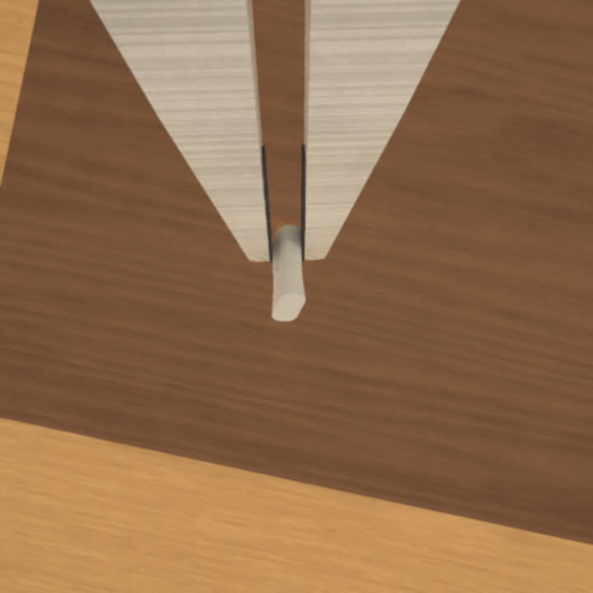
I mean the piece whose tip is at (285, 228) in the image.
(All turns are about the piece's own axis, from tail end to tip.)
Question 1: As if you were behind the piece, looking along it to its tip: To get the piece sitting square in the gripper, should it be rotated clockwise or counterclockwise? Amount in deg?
counterclockwise, 16°
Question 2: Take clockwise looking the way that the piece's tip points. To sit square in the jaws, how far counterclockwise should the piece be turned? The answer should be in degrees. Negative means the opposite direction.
16
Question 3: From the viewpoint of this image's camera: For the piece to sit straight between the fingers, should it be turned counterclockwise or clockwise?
counterclockwise
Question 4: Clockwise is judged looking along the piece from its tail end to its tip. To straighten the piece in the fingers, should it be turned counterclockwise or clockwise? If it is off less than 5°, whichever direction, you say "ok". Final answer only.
counterclockwise
